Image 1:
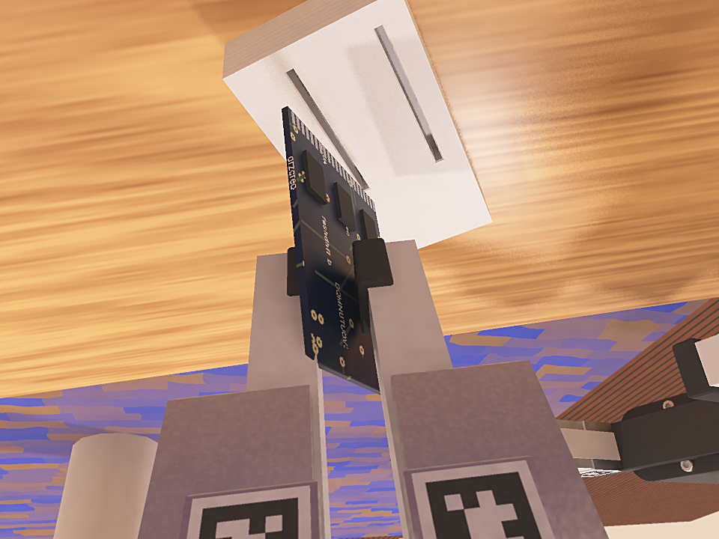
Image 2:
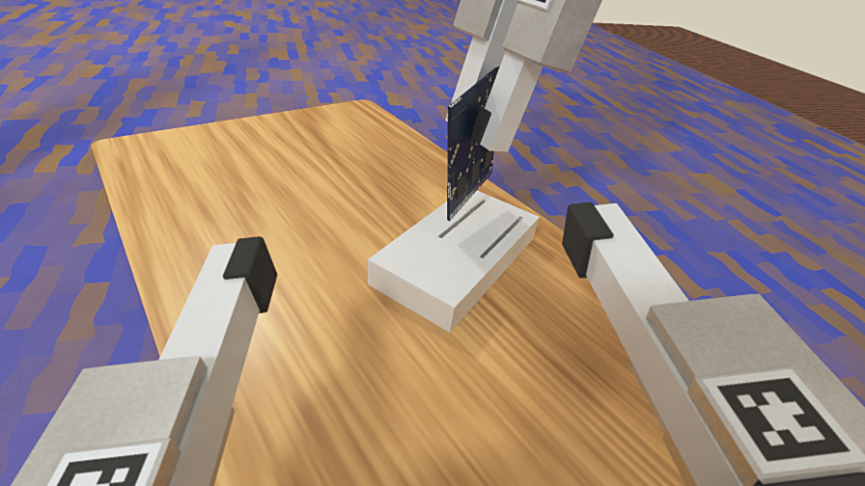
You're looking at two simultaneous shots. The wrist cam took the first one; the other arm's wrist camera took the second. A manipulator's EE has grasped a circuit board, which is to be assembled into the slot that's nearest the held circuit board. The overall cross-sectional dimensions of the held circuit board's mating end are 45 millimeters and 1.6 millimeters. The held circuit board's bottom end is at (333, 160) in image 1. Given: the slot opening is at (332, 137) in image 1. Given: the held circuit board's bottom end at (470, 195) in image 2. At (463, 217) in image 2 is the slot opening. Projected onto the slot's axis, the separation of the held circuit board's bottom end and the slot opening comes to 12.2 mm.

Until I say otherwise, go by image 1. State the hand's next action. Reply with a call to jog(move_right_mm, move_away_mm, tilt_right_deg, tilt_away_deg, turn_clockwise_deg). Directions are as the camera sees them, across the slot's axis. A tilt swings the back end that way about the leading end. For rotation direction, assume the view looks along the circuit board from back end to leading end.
jog(0.4, 2.6, -1, -9, 3)
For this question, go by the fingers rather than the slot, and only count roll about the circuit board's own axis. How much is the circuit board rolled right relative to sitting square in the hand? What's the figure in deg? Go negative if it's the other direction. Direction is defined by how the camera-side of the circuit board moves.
-26
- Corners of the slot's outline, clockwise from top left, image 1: (286, 73), (293, 69), (369, 188), (363, 191)
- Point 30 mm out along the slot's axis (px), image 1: (342, 219)
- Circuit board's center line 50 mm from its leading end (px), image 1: (361, 347)
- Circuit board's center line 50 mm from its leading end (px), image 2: (475, 103)
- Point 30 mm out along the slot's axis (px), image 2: (472, 166)
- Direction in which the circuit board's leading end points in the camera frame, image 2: [0.02, 0.72, 0.70]
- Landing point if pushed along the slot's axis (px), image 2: (467, 215)
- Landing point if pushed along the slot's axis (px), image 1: (330, 130)
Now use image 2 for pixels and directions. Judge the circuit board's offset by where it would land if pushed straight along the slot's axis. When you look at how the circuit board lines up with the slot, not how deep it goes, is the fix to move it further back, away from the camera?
No
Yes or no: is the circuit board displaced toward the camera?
No
